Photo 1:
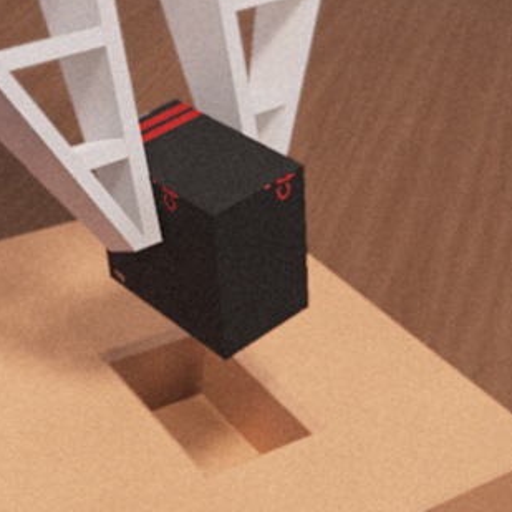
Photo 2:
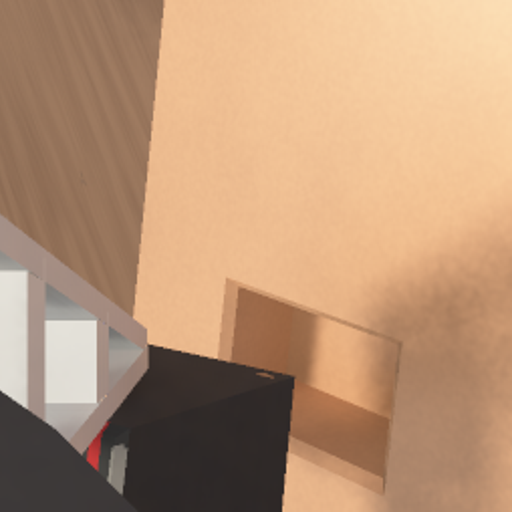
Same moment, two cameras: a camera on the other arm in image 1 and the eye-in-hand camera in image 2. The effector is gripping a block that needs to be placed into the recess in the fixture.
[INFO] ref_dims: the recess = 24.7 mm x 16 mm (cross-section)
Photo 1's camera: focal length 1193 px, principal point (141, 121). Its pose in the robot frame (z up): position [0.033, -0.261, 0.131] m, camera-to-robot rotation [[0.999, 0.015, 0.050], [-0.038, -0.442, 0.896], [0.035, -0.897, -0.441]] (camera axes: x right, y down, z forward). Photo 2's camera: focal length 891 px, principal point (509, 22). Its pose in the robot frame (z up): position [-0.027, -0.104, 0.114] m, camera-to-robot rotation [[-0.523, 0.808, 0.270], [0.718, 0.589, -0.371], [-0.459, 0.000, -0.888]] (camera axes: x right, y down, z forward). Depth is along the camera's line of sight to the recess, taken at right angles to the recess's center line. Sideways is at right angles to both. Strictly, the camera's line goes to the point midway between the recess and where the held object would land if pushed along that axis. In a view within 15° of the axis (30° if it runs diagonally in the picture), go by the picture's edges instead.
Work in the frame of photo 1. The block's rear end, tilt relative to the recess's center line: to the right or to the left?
left
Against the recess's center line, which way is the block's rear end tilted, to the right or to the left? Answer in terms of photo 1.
left
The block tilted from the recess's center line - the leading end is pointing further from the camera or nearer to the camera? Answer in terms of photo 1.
further
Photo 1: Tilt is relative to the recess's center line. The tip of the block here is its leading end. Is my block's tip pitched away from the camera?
Yes.
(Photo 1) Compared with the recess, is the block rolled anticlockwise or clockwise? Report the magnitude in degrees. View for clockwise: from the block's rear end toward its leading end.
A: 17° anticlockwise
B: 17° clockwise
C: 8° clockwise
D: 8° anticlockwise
D
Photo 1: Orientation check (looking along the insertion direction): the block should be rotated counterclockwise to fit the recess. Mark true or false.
False
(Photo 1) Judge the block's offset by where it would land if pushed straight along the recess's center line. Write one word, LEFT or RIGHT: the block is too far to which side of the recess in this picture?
LEFT
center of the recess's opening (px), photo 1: (207, 390)
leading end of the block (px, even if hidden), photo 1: (206, 295)
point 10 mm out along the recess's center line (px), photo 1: (212, 327)
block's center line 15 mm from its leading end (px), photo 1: (197, 196)
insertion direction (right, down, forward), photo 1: [-0.04, 0.90, 0.44]
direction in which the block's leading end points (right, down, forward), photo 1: [0.10, 0.86, 0.50]
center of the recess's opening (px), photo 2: (300, 381)
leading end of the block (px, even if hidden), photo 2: (208, 423)
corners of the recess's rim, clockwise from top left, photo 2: (231, 288), (392, 348), (376, 482), (219, 410)
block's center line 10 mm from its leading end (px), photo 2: (131, 449)
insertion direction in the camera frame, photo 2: [0.46, 0.00, 0.89]
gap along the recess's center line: 15.0 mm
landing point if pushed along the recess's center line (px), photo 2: (303, 373)
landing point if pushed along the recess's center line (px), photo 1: (200, 391)
